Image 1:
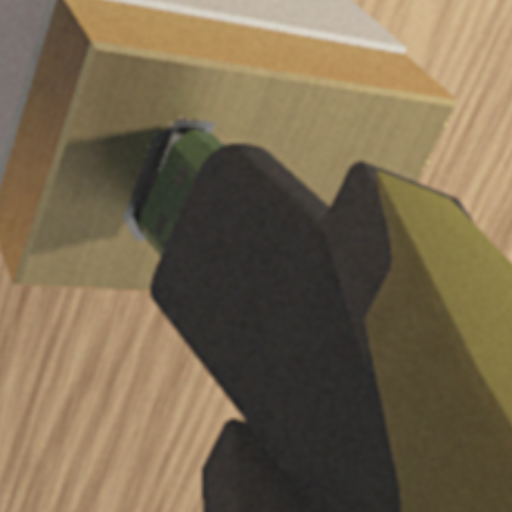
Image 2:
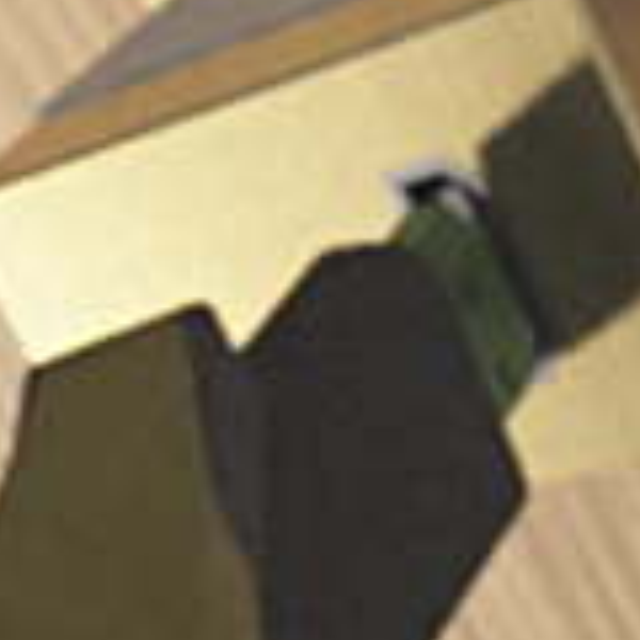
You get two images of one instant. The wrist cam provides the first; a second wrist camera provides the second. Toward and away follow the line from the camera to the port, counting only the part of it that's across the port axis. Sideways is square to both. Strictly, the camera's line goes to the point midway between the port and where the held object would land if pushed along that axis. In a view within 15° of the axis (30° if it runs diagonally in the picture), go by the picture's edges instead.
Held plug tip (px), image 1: x=170, y=183
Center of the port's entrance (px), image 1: x=164, y=181
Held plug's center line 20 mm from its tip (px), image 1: x=263, y=284
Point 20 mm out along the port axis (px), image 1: x=232, y=290
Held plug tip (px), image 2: x=482, y=298
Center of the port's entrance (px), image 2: x=482, y=273
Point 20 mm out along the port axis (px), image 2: x=362, y=434
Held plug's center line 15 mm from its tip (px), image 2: x=379, y=440
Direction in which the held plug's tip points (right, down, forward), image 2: [0.44, -0.57, 0.69]
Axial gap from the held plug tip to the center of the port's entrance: 2.0 mm
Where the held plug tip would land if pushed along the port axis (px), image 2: x=493, y=284
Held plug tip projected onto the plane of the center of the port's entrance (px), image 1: x=164, y=174
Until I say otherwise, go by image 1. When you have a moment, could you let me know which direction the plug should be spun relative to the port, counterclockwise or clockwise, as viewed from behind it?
Counterclockwise
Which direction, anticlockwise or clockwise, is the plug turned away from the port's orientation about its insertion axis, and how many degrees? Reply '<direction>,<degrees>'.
clockwise,6.2
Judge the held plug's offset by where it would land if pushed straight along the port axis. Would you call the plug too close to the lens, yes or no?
Yes
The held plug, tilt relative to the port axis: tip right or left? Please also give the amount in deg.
7.2° left
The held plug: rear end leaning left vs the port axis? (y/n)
No
